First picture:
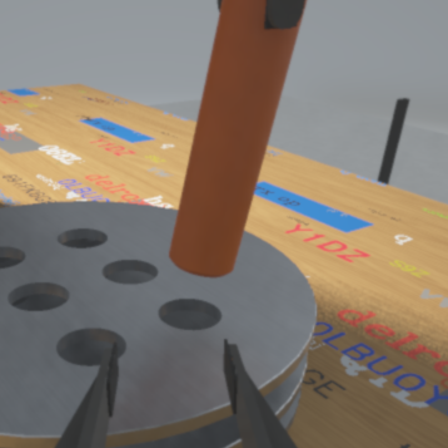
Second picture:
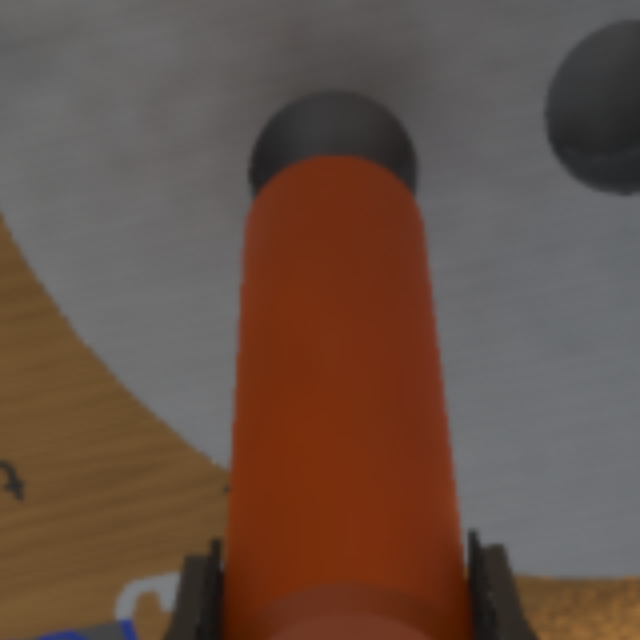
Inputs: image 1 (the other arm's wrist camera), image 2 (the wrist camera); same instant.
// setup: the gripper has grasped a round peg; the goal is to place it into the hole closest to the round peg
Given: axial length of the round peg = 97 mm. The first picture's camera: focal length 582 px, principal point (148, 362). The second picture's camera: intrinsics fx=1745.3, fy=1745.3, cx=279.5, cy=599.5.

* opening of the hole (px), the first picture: (189, 313)
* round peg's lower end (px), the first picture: (199, 266)
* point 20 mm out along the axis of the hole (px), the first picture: (193, 266)
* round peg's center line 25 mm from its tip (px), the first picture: (215, 200)
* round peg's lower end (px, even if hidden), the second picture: (333, 233)
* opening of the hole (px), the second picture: (333, 176)
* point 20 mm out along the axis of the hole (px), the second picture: (334, 214)
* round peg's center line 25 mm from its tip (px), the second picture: (336, 323)
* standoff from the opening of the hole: 20.0 mm
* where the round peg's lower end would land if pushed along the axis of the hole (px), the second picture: (332, 195)
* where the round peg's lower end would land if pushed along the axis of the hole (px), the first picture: (196, 312)
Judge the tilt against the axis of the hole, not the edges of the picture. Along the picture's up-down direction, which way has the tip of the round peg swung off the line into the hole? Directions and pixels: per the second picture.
Upward
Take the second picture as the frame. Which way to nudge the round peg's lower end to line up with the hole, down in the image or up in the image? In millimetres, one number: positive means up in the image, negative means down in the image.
2.8
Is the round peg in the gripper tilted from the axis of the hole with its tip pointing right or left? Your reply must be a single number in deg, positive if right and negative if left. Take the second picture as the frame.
-1
